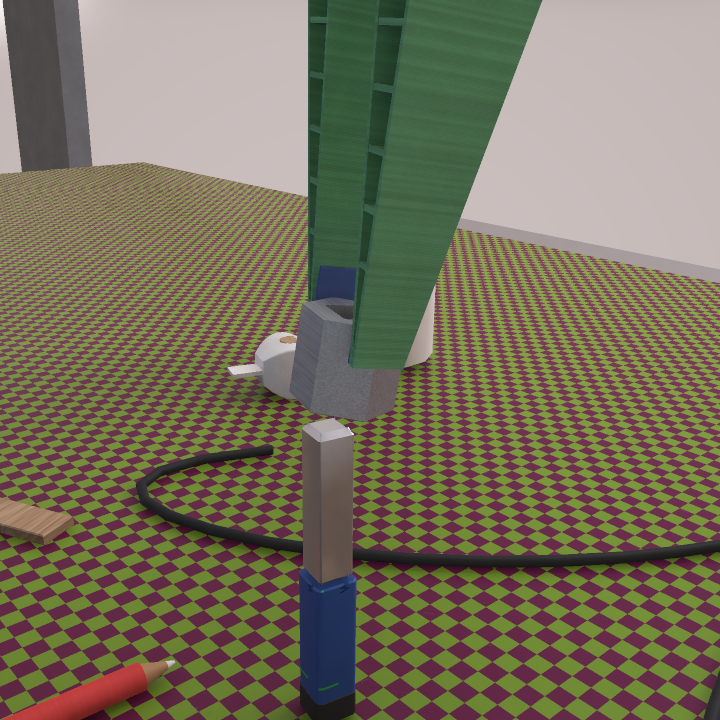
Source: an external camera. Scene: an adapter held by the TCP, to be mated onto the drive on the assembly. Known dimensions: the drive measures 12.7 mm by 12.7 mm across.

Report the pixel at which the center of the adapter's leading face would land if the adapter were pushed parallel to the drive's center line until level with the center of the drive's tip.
(340, 462)
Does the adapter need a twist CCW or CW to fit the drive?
It needs a 4° twist CCW.
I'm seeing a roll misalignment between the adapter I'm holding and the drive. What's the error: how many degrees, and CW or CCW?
4° CW
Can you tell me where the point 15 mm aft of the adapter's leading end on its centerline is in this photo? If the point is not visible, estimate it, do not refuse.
(349, 351)
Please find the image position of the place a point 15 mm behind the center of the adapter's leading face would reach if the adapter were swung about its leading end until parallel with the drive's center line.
(341, 351)
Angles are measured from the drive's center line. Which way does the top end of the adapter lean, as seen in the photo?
Right
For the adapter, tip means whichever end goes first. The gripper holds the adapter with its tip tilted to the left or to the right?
The tip is tilted to the left.
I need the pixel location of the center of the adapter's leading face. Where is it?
(341, 401)
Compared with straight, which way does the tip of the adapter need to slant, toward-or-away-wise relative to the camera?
Away from the camera
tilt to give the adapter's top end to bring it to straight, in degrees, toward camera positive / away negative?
+2°
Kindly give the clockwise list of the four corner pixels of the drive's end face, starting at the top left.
(305, 422), (334, 416), (350, 428), (320, 434)
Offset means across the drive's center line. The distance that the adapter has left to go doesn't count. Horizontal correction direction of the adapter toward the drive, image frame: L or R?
L
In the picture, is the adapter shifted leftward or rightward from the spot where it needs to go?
It's shifted rightward.
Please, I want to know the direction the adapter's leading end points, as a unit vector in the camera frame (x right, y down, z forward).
[-0.16, 0.94, 0.30]
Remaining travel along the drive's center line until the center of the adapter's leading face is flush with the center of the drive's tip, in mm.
19.1 mm
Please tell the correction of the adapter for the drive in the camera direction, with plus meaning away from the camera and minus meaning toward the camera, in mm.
+26.6 mm
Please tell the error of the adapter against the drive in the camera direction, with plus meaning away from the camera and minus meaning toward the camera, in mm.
-26.6 mm
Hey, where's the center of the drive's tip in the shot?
(327, 425)
